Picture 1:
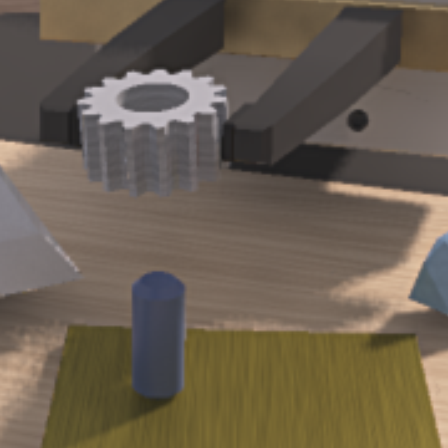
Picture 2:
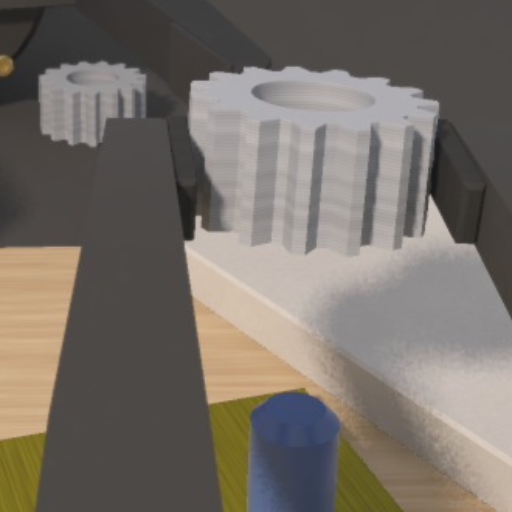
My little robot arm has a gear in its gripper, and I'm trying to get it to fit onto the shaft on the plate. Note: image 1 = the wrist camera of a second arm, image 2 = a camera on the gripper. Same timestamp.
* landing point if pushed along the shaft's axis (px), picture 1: (156, 282)
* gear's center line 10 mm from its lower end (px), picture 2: (311, 113)
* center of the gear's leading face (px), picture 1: (156, 163)
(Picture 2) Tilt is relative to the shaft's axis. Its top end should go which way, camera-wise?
Toward the camera.
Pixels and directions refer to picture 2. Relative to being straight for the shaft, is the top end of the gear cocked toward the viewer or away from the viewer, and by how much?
Away from the viewer, 5°
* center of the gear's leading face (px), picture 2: (303, 211)
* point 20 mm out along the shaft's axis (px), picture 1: (159, 171)
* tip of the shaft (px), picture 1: (158, 279)
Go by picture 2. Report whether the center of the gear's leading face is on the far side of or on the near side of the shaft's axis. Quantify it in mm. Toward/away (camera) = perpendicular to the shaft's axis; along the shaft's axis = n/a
1 mm to the far side
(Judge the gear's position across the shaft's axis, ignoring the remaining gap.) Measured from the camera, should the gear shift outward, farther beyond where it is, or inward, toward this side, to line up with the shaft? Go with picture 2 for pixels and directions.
Inward
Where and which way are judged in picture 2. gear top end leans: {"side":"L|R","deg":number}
{"side":"R","deg":2}
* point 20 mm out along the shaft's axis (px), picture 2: (303, 231)
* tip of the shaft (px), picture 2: (295, 408)
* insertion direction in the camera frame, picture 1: [-0.02, 0.93, 0.37]
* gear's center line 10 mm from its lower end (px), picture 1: (153, 107)
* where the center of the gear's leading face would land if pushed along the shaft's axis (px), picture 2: (294, 402)
